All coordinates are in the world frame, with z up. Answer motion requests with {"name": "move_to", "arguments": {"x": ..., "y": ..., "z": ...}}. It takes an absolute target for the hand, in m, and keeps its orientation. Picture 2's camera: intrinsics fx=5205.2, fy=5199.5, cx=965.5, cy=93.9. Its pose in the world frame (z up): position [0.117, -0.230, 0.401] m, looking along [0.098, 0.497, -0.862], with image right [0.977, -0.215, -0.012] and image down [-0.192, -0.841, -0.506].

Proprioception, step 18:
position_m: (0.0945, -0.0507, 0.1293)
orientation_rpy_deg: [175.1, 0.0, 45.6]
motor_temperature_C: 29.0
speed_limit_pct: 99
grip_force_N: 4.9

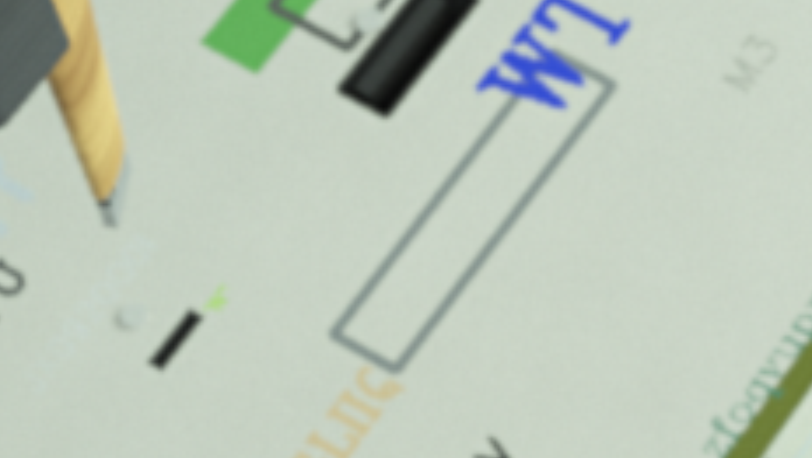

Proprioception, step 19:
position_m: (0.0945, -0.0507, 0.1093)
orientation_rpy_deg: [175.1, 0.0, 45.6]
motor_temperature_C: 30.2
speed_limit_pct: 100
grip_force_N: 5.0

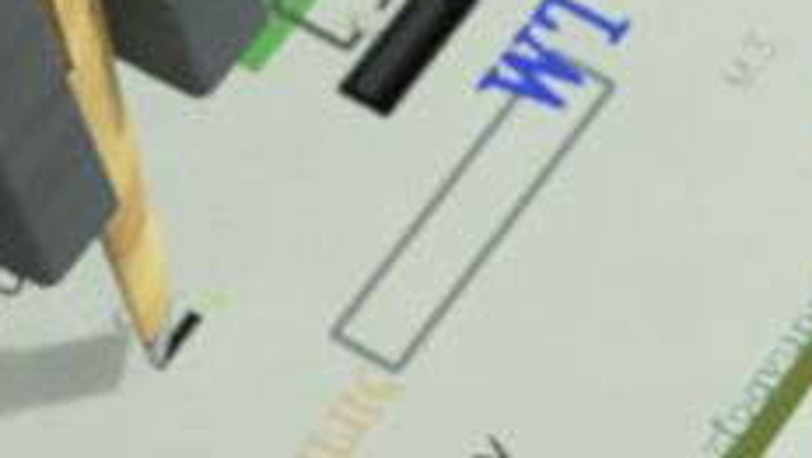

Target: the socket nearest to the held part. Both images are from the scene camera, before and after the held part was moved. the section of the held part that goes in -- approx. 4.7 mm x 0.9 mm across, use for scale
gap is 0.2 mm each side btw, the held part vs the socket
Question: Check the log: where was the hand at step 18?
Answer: (0.0945, -0.0507, 0.1293)

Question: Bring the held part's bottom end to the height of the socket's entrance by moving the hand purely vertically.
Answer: {"name": "move_to", "arguments": {"x": 0.0945, "y": -0.0507, "z": 0.1073}}
